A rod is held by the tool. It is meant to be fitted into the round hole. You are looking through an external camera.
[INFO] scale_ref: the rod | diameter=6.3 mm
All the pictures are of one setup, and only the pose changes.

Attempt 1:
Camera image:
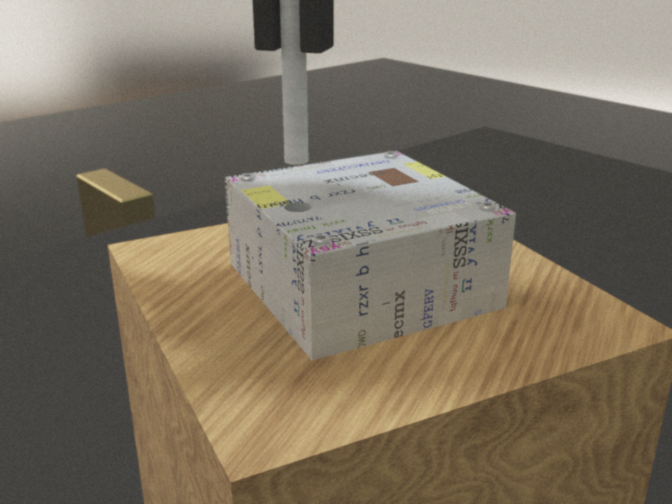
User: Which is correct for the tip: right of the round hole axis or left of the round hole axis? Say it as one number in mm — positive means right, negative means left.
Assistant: 0.0
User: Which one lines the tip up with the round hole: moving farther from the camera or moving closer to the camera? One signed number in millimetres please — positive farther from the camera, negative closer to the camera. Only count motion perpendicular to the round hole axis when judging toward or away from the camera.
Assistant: 0.0
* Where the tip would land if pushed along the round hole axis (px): (297, 207)

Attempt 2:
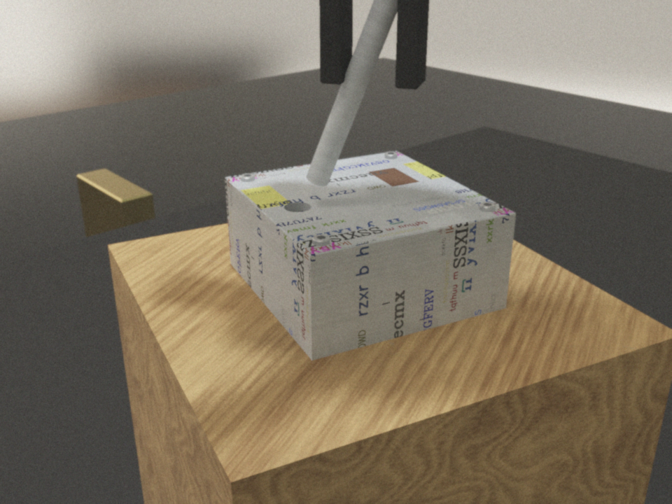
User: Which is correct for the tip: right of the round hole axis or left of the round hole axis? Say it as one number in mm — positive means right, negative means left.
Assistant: 5.5
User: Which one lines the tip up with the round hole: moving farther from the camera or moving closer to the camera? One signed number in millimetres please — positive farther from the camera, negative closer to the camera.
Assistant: -1.2
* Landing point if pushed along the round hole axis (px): (317, 205)

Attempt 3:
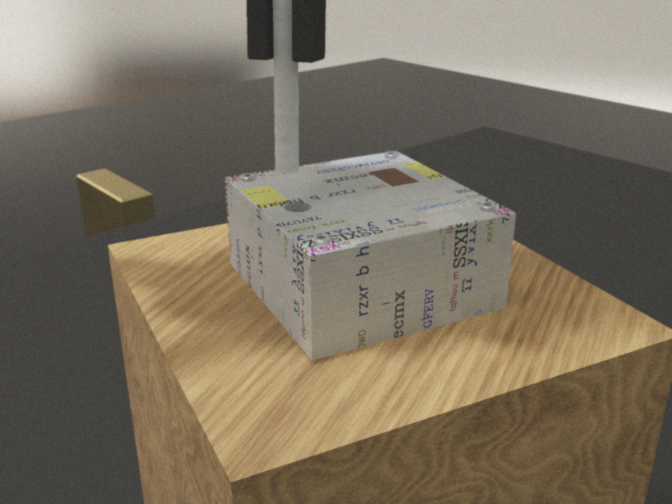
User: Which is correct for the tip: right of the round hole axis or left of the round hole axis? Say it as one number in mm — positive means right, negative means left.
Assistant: -2.6
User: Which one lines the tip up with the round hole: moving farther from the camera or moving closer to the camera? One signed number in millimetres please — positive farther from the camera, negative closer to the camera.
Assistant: -1.6
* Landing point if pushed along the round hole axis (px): (288, 205)

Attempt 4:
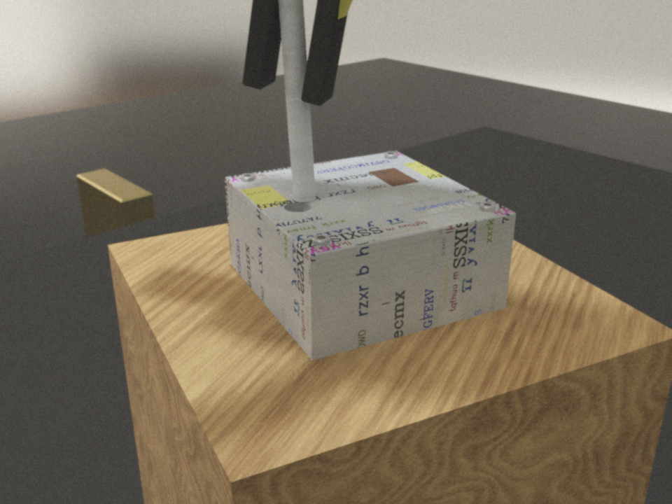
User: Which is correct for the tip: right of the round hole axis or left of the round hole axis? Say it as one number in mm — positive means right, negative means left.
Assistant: 2.0
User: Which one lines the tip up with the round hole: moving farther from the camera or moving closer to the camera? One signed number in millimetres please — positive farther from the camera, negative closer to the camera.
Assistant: -6.1
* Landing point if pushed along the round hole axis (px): (304, 199)

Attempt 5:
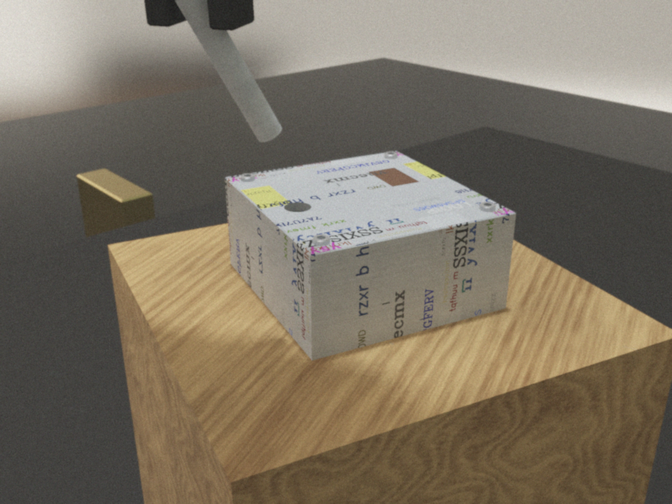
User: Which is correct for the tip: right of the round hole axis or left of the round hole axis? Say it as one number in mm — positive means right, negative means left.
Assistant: -6.5
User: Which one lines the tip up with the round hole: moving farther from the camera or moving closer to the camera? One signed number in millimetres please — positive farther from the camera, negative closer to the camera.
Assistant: 19.0
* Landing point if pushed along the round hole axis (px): (273, 235)

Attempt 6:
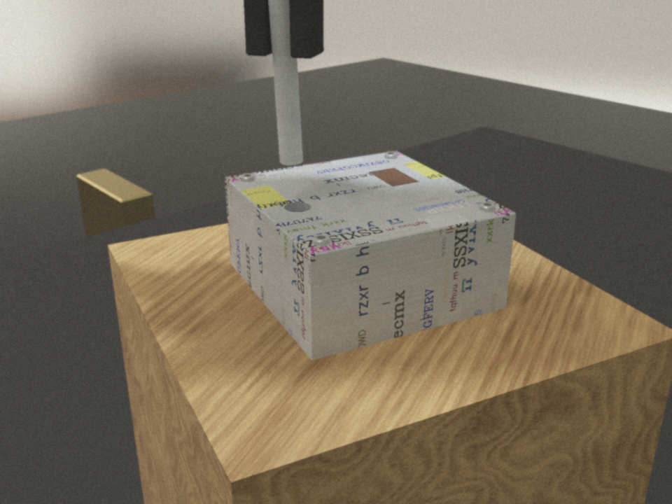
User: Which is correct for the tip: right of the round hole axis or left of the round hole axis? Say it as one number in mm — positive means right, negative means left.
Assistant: -1.4
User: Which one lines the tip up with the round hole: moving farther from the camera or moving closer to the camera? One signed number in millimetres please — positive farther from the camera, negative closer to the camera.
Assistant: -5.9
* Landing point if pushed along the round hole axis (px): (292, 199)

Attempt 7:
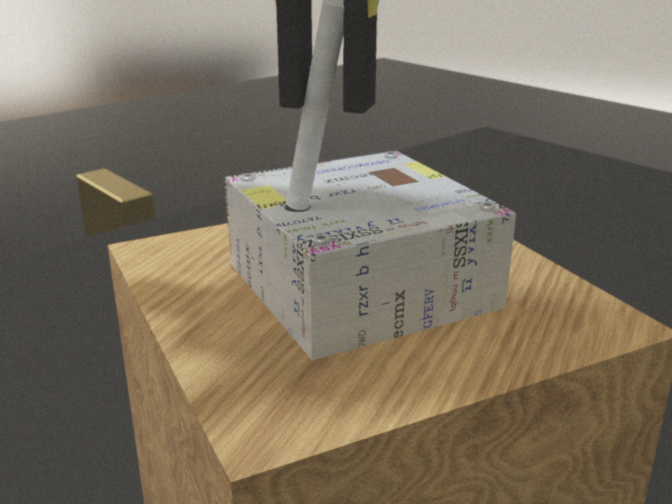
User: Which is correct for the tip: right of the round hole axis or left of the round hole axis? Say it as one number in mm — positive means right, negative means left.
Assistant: 0.0
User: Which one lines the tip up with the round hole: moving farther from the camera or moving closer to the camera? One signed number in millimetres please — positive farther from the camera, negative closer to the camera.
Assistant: -0.2
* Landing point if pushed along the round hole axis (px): (297, 206)

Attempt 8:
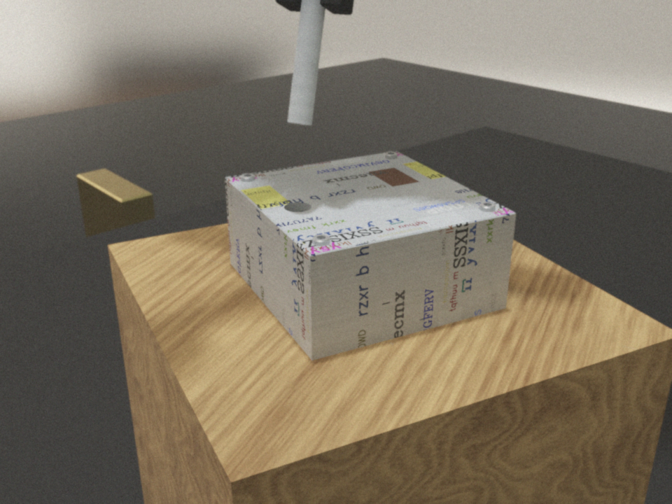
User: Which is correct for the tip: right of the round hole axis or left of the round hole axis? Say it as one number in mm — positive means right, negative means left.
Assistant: 1.0
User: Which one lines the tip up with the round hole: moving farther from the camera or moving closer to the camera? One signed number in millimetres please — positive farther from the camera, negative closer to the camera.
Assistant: 1.2
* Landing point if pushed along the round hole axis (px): (301, 208)
